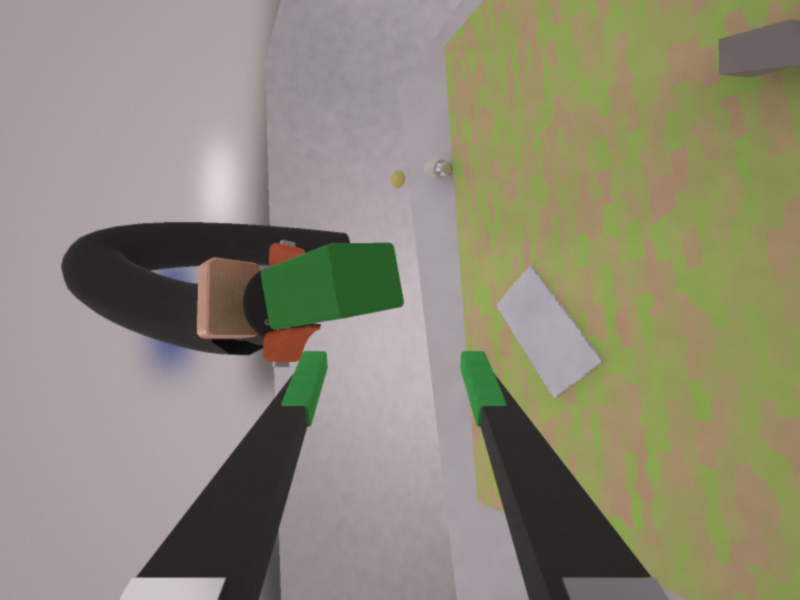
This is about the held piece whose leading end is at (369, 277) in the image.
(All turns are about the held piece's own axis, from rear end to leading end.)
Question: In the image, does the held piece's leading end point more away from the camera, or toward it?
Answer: toward
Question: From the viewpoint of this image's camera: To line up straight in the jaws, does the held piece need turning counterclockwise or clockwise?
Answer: clockwise
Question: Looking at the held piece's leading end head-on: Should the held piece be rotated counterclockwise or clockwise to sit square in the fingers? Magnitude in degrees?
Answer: clockwise, 14.7°
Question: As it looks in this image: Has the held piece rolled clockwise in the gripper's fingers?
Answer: no
